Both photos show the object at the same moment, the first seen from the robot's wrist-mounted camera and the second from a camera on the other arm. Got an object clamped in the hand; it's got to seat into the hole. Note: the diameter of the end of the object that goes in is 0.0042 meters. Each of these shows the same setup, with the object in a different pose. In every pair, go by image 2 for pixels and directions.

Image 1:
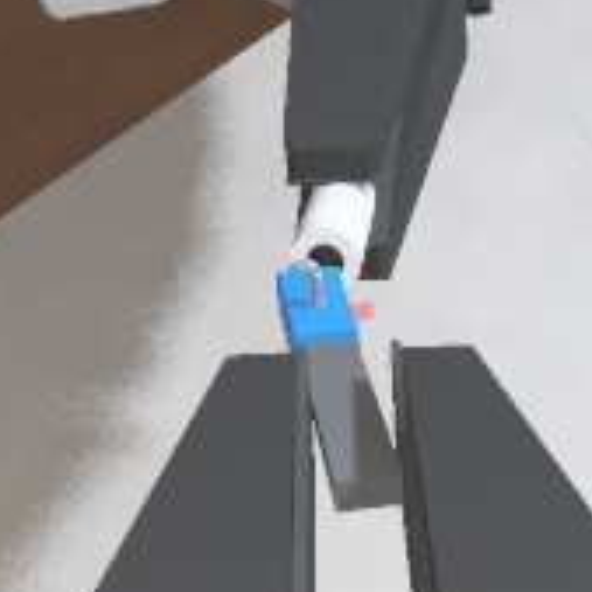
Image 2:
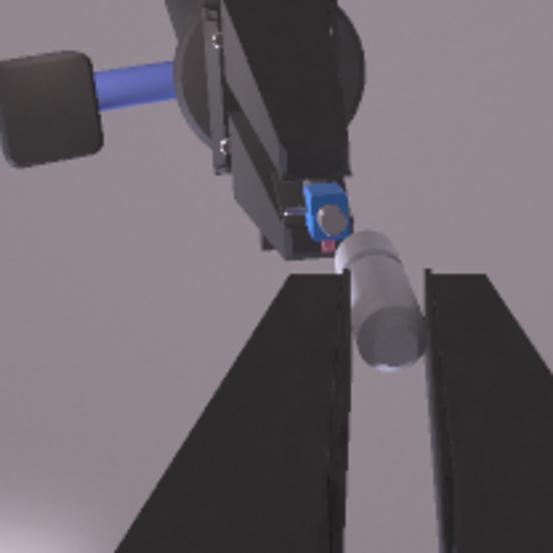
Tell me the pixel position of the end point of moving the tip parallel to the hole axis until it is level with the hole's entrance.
(342, 254)
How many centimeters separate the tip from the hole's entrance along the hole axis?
1.11 cm

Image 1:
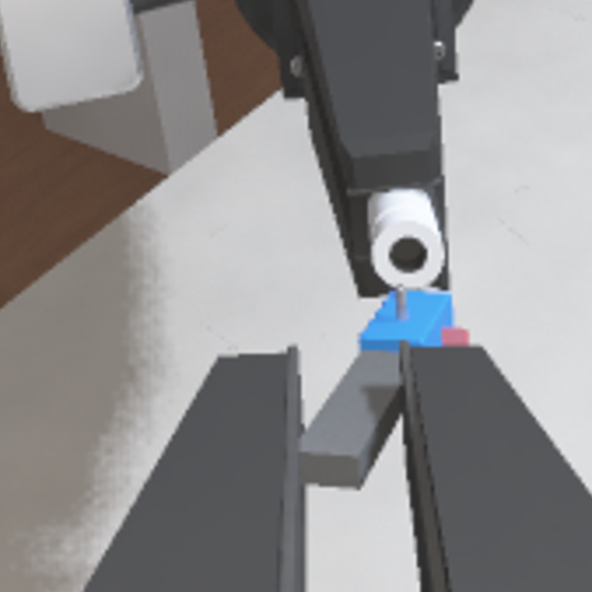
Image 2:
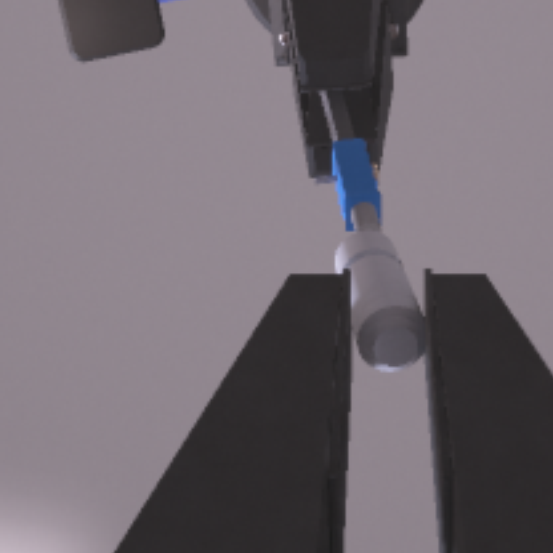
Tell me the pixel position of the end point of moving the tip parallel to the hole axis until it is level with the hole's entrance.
(381, 268)
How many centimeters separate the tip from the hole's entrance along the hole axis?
1.23 cm

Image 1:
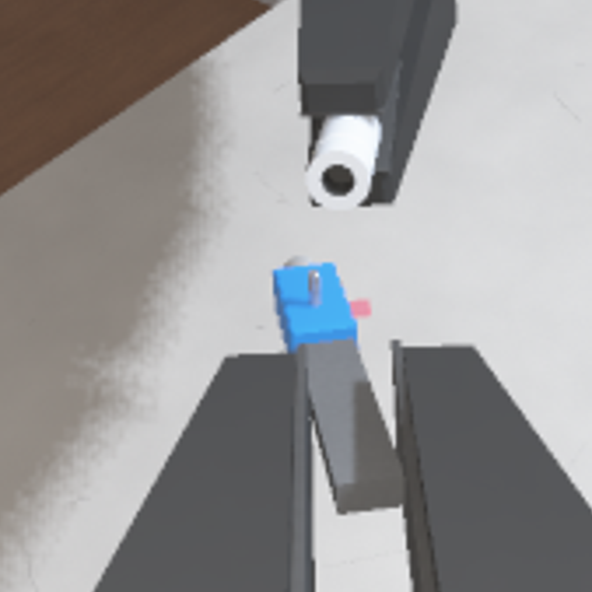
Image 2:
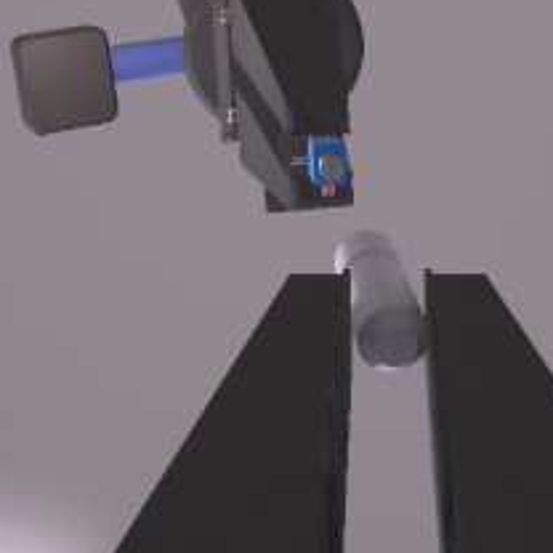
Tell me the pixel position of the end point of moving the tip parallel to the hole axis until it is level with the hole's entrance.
(359, 250)
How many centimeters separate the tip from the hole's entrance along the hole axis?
3.29 cm

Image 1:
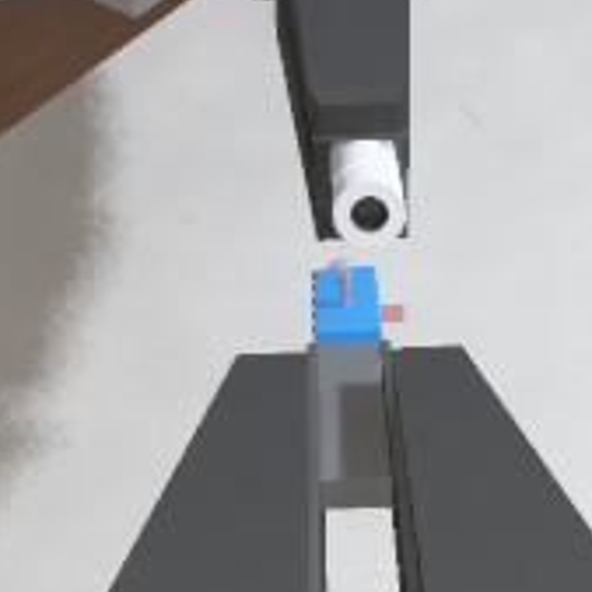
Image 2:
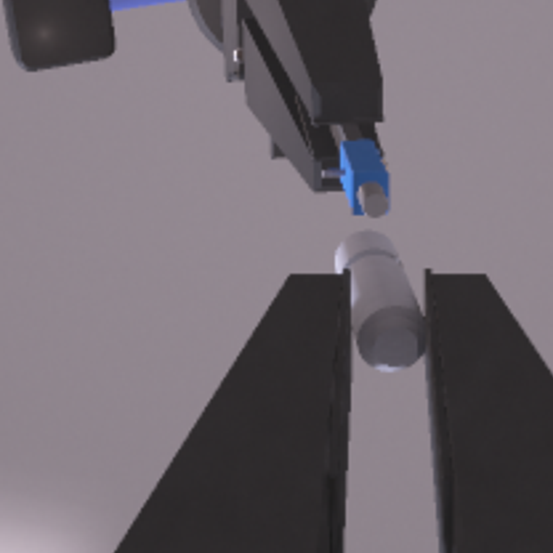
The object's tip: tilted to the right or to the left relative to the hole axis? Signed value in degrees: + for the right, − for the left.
0
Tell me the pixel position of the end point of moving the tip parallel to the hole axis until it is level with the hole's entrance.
(387, 235)
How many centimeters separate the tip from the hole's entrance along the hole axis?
1.04 cm
